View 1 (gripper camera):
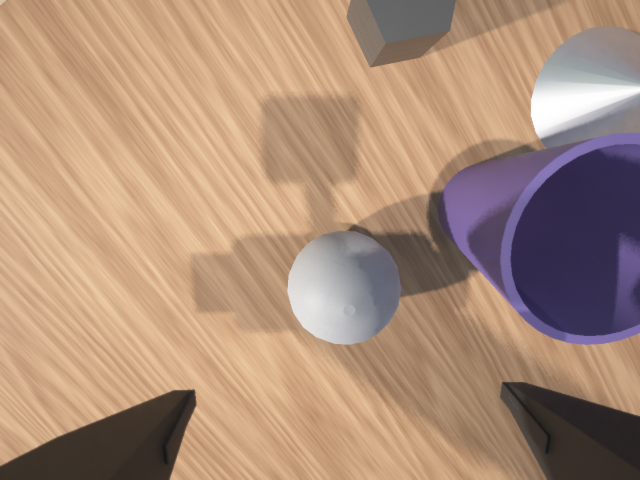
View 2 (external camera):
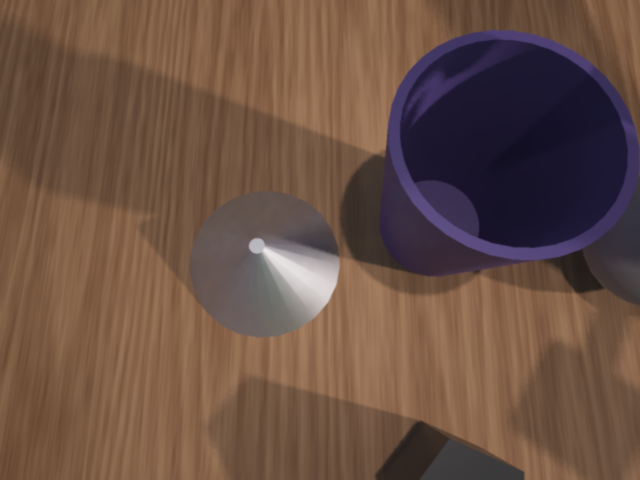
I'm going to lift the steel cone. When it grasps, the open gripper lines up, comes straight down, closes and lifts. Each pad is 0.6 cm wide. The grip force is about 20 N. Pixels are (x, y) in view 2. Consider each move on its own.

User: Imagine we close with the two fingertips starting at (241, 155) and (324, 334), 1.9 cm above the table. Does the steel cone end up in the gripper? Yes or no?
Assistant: No

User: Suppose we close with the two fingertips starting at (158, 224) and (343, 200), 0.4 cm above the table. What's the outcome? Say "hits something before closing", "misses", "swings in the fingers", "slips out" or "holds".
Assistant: hits something before closing
